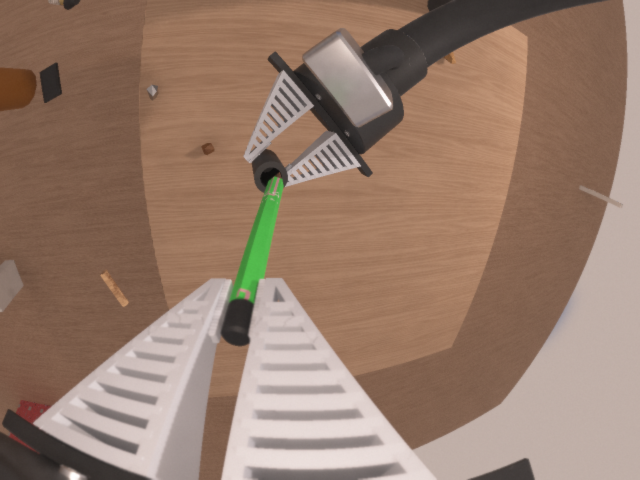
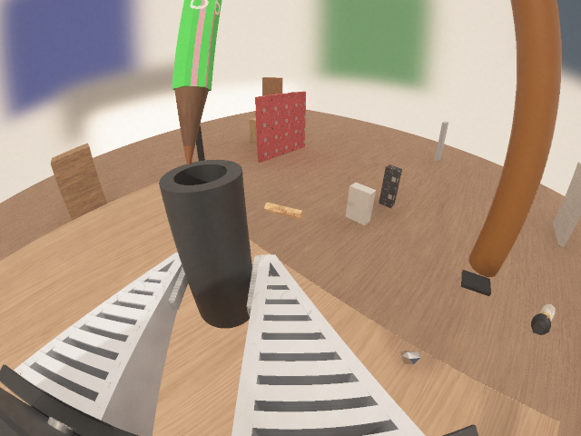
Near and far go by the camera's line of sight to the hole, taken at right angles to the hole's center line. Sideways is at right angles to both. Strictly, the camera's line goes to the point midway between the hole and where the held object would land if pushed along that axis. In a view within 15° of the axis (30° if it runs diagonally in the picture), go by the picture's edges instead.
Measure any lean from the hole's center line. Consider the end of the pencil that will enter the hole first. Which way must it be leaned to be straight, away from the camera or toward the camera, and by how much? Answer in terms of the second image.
Away from the camera, 12°
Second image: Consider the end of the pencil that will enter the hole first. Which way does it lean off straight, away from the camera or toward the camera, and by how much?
Toward the camera, 12°
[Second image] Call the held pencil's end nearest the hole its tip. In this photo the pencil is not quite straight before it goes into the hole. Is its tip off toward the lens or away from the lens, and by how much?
Toward the lens, 12°
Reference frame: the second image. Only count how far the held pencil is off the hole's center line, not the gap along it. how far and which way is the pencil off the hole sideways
2.3 mm left
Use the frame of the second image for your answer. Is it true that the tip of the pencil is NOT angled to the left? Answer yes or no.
no
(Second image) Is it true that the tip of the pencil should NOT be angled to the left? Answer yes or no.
yes
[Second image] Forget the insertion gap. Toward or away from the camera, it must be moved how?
Away from the camera
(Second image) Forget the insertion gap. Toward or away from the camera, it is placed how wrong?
Too much toward the camera
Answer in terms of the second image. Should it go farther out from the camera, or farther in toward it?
Farther out from the camera, 5.9 mm.
